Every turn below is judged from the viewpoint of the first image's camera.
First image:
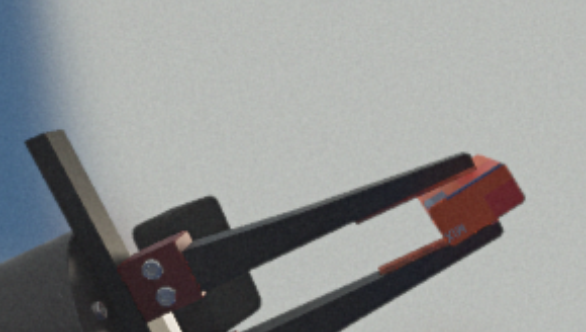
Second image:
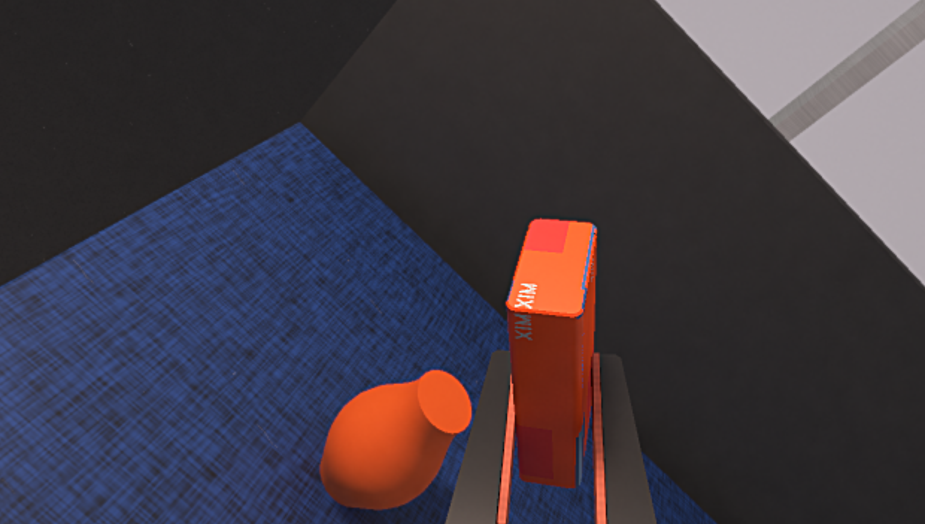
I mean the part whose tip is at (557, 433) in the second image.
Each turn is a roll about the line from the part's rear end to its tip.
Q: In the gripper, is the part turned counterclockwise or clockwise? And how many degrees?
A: Counterclockwise, 7 degrees
